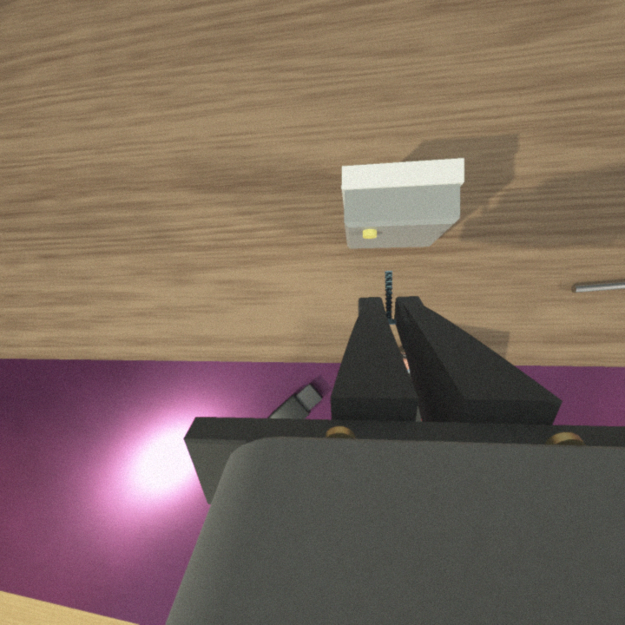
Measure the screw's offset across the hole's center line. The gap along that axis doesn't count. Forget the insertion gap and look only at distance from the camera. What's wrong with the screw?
Too close to the camera.
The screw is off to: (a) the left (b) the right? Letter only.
b
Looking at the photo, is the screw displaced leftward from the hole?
No
